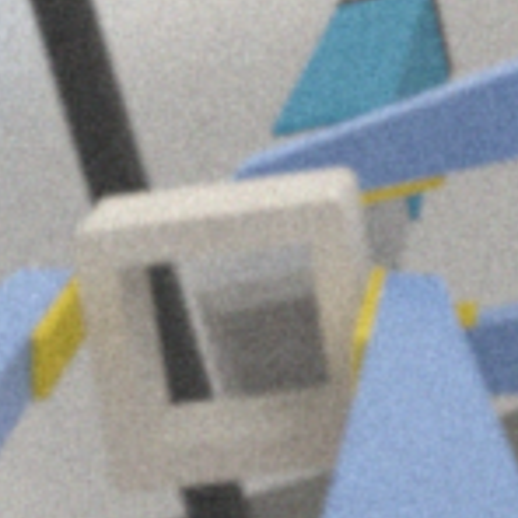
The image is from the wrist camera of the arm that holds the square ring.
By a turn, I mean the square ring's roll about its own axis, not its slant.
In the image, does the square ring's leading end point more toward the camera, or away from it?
away
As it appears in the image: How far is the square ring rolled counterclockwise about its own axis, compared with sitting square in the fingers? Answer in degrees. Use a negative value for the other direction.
+8
